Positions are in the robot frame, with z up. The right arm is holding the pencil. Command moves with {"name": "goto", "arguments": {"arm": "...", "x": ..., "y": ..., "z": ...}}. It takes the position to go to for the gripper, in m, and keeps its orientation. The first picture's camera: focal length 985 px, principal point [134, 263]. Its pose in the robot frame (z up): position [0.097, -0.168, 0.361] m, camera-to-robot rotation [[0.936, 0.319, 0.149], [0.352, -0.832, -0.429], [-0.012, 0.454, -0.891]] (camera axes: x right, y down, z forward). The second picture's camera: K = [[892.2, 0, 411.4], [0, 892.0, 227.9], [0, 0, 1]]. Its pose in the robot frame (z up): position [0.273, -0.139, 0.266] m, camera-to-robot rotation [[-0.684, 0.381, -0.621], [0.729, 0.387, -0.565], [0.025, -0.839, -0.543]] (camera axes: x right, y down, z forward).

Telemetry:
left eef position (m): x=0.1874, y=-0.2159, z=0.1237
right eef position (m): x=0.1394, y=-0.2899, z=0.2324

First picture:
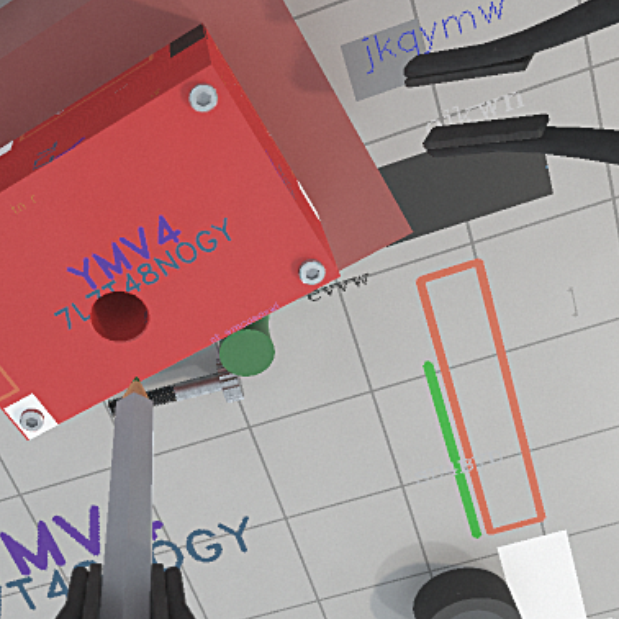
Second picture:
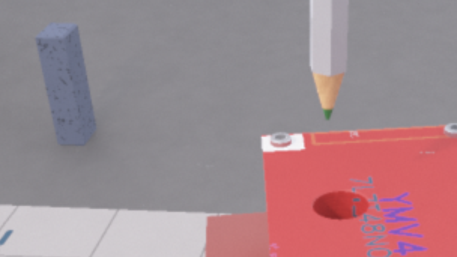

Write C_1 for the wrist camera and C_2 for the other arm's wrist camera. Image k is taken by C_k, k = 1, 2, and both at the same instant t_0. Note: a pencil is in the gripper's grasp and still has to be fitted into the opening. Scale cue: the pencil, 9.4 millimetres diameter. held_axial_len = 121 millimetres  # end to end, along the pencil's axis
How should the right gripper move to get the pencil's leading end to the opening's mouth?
{"name": "goto", "arguments": {"arm": "right", "x": 0.1346, "y": -0.2909, "z": 0.2055}}
